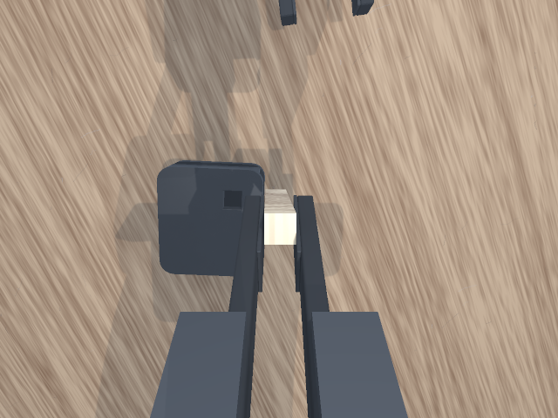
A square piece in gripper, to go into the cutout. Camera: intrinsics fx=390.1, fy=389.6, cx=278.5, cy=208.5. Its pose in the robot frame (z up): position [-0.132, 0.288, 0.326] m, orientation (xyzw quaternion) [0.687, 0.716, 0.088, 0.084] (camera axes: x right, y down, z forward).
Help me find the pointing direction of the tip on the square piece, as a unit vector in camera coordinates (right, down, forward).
[-0.03, -0.15, 0.99]

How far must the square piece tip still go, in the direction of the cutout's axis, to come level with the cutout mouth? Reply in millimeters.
Hard to tell when looking along the axis: probably 39 to 65 mm. A look from the side would help.

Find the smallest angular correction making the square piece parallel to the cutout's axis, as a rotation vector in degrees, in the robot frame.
[1, 5, 0]

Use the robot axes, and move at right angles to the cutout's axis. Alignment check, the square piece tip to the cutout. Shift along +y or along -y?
-y

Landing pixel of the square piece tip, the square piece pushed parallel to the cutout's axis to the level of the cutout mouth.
(276, 184)

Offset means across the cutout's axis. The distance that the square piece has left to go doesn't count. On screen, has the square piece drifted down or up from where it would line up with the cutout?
Up

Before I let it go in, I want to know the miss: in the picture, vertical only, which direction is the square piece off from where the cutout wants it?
Up

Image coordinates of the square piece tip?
(275, 199)

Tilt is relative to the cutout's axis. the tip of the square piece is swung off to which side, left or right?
left

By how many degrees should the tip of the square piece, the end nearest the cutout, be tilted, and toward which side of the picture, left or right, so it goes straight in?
2° to the right

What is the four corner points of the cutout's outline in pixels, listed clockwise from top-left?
(222, 190), (241, 191), (241, 209), (222, 208)

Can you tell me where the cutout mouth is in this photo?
(232, 200)

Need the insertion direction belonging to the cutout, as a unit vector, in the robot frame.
[0.00, 0.00, -1.00]

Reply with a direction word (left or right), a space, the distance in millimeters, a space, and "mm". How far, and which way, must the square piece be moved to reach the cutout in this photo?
left 29.0 mm

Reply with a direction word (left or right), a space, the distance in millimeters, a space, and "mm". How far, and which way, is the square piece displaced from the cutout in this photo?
right 29.0 mm

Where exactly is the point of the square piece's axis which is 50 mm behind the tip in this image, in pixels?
(278, 214)

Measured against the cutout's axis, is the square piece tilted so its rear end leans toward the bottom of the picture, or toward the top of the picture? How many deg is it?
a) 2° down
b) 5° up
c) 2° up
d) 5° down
b

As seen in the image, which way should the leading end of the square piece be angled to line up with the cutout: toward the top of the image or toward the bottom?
top
